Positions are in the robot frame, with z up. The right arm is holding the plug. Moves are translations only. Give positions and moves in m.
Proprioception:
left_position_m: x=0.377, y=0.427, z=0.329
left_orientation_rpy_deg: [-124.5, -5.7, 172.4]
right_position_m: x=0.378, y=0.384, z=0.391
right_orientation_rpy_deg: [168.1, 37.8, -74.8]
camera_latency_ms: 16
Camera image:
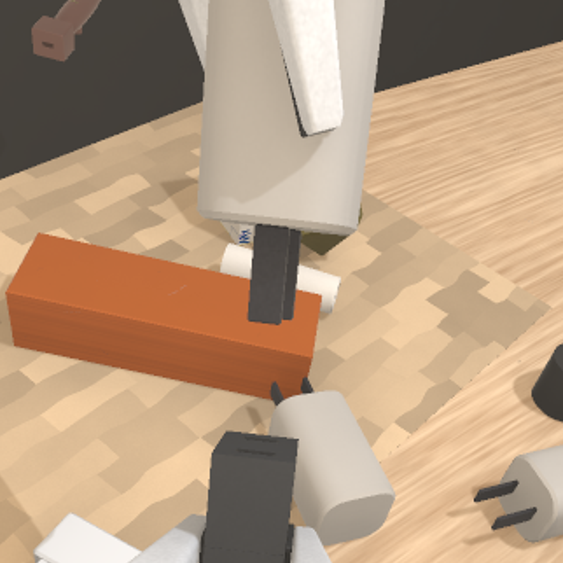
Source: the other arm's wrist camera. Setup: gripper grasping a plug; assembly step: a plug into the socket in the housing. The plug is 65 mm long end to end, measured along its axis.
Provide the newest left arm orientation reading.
[-124.5, -5.7, 172.4]
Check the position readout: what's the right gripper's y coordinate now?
0.384
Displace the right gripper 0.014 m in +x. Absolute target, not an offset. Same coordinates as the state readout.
x=0.392, y=0.384, z=0.391
